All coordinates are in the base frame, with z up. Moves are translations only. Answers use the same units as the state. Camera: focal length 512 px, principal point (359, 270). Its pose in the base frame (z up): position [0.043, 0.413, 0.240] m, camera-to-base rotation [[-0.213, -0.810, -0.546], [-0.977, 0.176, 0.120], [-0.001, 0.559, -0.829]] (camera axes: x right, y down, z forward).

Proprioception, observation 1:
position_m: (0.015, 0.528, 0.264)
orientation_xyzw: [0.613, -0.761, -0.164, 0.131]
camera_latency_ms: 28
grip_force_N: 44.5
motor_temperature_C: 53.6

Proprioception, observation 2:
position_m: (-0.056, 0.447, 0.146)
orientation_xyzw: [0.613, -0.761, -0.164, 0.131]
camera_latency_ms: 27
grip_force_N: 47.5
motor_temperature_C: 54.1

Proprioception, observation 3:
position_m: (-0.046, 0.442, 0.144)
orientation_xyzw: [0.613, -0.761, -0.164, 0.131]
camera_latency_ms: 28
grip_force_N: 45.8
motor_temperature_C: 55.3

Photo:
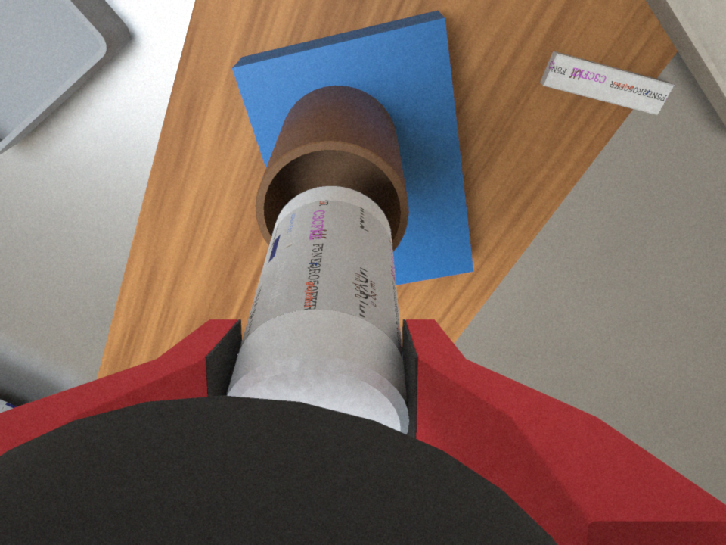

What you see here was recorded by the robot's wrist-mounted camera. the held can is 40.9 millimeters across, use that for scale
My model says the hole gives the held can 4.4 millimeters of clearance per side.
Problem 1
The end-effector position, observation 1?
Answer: (0.015, 0.528, 0.264)
